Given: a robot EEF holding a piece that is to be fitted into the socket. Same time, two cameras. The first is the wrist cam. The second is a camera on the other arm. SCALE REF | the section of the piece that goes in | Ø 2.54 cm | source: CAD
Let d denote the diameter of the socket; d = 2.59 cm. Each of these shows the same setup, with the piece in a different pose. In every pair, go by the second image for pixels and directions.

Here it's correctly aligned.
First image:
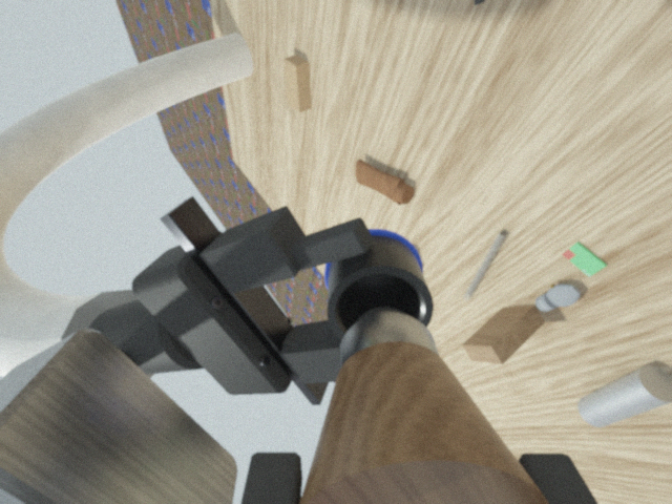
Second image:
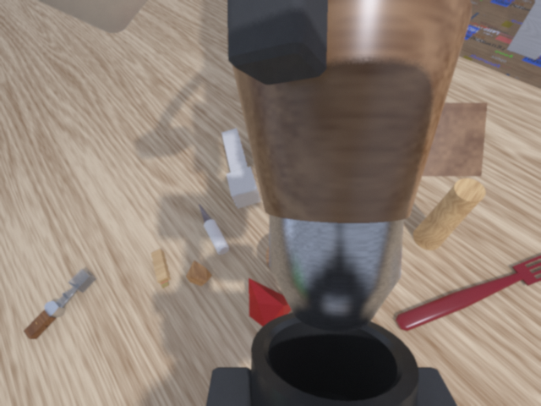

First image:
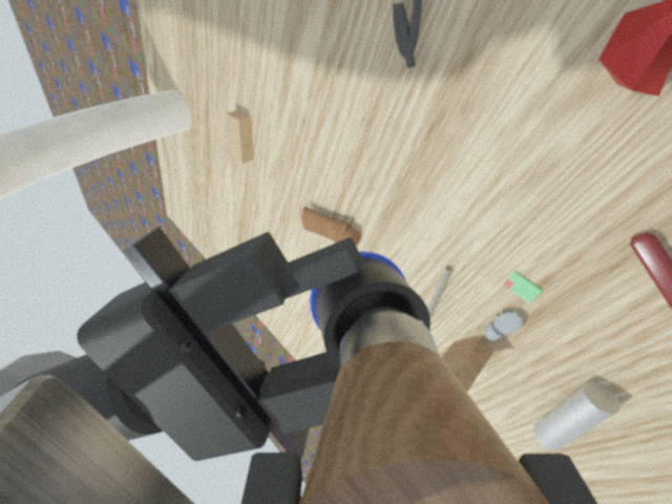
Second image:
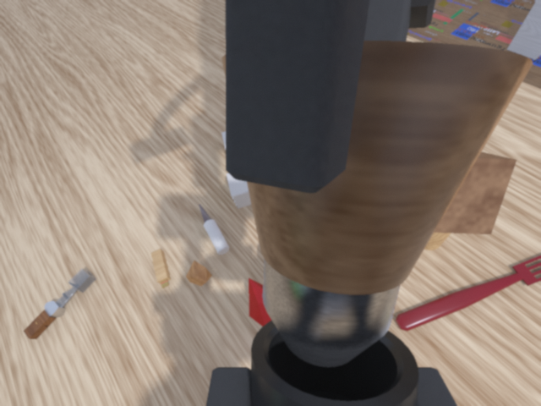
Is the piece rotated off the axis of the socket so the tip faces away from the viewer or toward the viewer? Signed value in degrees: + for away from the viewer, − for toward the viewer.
13

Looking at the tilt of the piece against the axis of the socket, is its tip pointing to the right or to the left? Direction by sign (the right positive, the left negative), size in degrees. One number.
-5
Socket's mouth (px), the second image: (329, 347)
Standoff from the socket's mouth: 2.1 mm

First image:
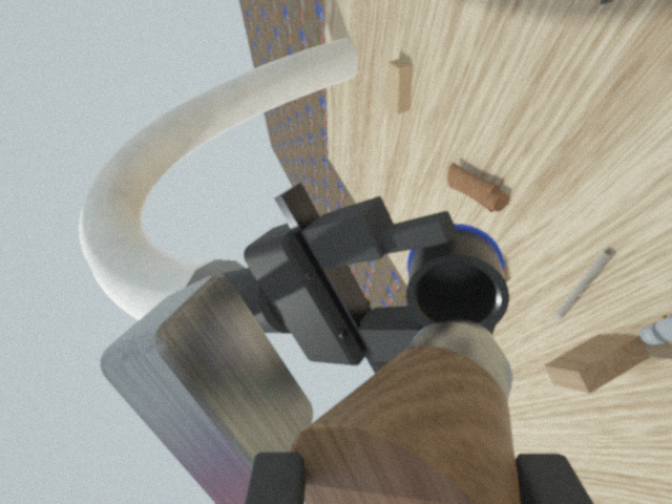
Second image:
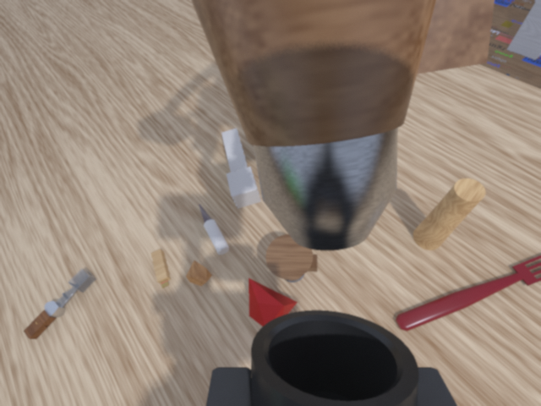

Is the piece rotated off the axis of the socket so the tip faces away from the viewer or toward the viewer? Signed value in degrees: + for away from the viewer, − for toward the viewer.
16

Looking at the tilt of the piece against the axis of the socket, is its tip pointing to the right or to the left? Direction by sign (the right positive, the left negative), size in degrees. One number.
5
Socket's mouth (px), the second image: (329, 347)
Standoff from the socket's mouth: 24.5 mm
